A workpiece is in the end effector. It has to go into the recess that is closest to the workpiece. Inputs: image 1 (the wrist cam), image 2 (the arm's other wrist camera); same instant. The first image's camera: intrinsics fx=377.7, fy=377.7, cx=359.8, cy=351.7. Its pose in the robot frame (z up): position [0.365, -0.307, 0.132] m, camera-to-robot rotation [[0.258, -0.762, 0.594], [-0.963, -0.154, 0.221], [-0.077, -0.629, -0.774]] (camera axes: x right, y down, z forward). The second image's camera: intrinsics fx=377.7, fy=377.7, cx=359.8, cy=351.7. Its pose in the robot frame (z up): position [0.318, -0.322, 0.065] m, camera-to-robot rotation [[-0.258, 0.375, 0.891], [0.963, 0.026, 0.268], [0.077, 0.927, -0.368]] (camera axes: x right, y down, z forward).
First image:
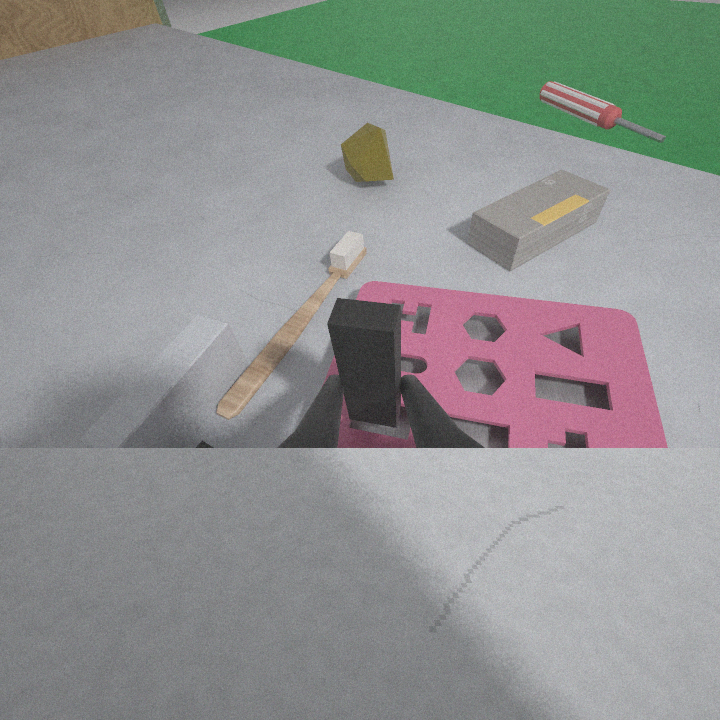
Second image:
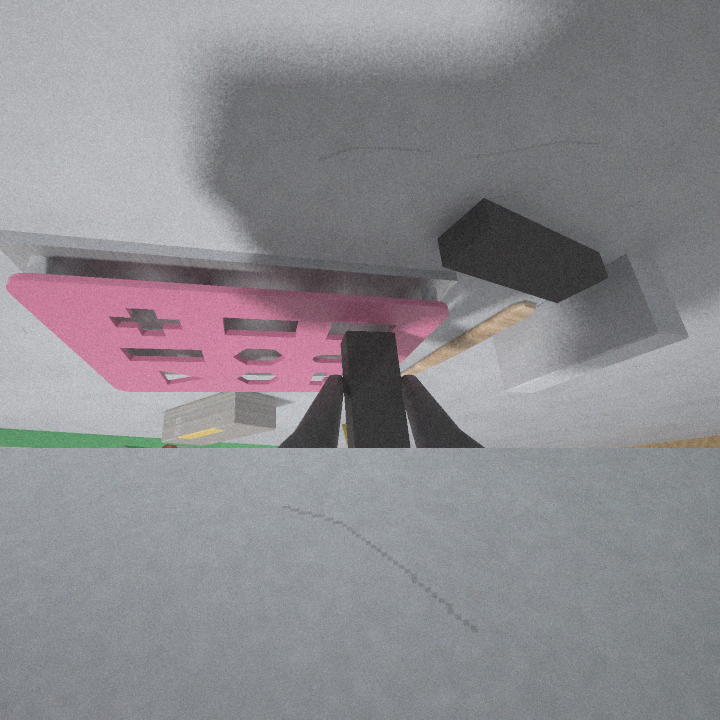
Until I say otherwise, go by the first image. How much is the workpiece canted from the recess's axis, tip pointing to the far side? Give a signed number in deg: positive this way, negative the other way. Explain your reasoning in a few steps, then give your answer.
If it were straight, the workpiece would be seen about 30° from end-on
It's seen about 28° from end-on
Its tail end leans 30 - 28 = 2° to the near side, so its tip points to the far side
Answer: 2

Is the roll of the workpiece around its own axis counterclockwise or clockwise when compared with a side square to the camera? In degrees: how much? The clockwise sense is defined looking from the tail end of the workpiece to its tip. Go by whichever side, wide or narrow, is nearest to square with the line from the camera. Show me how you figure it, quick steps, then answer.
Across its tip, its midline runs from [355, 409] to [396, 416]
Square to the camera, that would run from [354, 415] to [396, 410]
So it's rolled about 18° clockwise
Answer: 18° clockwise

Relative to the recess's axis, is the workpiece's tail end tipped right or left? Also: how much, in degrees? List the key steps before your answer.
Tip at [375, 413]
50 mm back along its center line: [364, 318]
If it were straight, that would be at [366, 314]
The difference has a component of 2.1 px left
At about 3.95 px/mm, that's 2.1 / 3.95 = 0.5 mm
Its tail end leans asin(0.5 / 50) = 1° that way, so its tip points right
Answer: 1° left

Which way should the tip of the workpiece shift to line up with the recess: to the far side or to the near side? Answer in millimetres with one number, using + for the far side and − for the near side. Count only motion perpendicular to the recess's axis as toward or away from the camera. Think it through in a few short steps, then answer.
The first image: tip at [375, 413], recess at [381, 416]
The second image: tip at [367, 336], recess at [360, 332]
Let g be the gap along the axis, d the offset away from the first image's camera, and s the offset to the right in the first image
s ≈ -2.2 mm
In the first image it looks 1.3 mm out along the axis: 0.49 g + 0.87 d + 0.01 s = 1.3
In the second image it looks 1.5 mm out along the axis: 0.91 g + 0.42 d = 1.5
Solving: g = 1.3 mm, d = 0.8 mm
Answer: -0.8

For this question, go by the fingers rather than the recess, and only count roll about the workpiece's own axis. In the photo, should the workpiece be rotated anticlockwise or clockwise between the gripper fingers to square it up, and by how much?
It should be rotated 14° anticlockwise between the fingers.

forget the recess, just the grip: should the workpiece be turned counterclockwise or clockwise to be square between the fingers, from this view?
counterclockwise
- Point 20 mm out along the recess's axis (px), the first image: [379, 385]
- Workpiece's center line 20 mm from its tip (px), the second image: [372, 392]
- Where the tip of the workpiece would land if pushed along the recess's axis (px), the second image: [366, 332]
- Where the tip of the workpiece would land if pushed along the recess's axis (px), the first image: [375, 415]

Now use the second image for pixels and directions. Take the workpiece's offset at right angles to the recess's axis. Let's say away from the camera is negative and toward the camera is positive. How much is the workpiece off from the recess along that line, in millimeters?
-0.8 mm

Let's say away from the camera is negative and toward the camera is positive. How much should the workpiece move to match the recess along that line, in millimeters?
+0.8 mm
